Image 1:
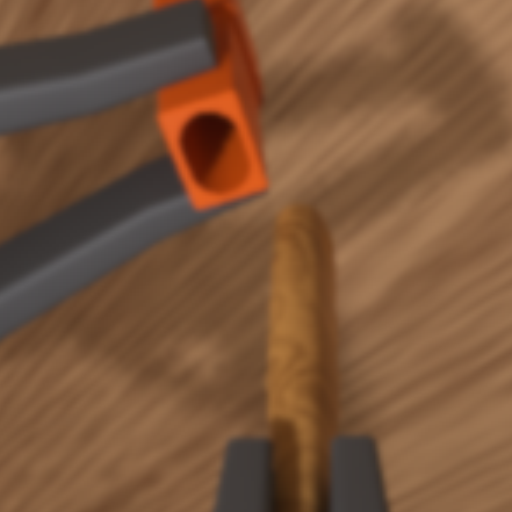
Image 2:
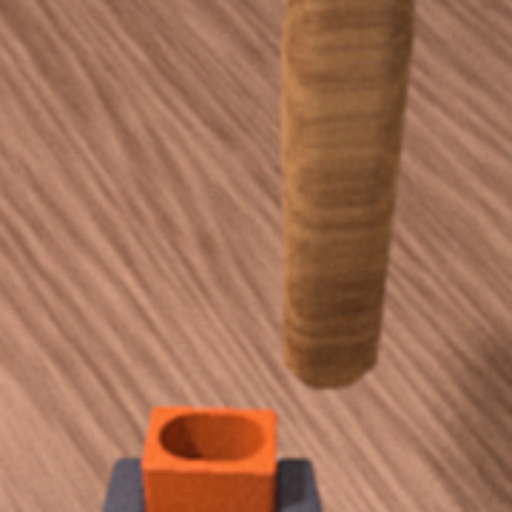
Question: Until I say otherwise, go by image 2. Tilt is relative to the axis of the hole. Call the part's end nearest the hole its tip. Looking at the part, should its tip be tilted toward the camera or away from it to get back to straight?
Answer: toward
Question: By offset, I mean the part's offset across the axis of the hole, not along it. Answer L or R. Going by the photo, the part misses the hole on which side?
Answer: R
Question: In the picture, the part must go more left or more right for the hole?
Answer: More left
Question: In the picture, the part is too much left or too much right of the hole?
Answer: Too much right
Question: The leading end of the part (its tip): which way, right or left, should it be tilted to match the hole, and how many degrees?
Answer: Left, 3°
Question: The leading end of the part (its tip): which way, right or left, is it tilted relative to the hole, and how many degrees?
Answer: Right, 3°
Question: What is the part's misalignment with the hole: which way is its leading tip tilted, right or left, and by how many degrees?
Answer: Right, 3 degrees
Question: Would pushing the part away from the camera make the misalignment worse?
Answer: Yes
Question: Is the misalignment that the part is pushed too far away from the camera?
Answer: Yes
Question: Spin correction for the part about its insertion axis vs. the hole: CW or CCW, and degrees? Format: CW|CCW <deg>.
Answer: CW 4
